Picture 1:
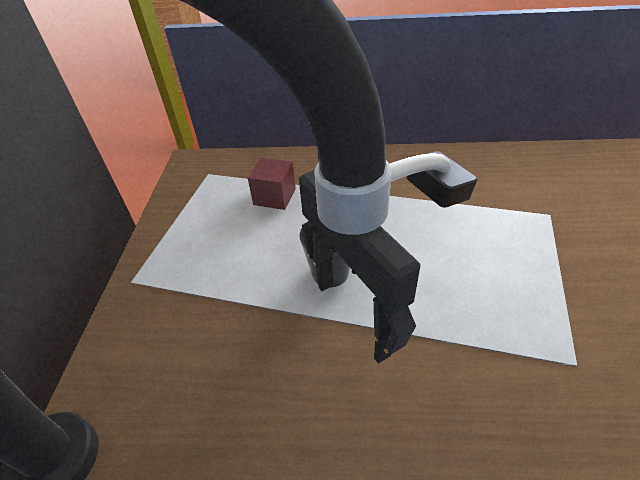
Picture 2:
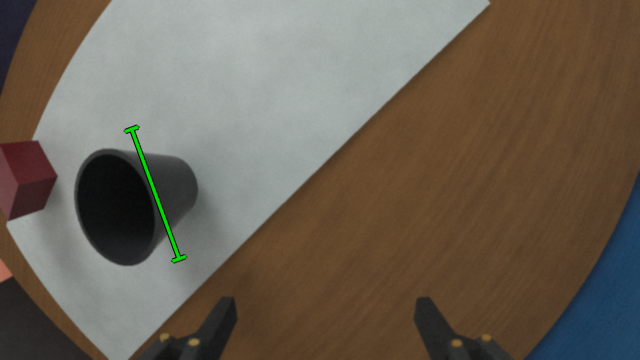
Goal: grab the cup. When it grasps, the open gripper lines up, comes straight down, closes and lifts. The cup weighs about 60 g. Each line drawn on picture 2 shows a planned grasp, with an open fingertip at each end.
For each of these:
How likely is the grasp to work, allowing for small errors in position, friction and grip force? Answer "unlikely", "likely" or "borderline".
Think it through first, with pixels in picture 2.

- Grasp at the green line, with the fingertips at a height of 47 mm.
Open fingertips: [131, 129] and [179, 258]
Way in: clear.
The fingers overlap it by 34 mm from their tips.
Width at the pads: 76 mm
Once gripped, the pads press on it about 10° from head-on.
Weight: about 60 g
Center of mass: [147, 195], 12 mm horizontally from the middle of where it's gripped
The pads can hold that.
Answer: likely
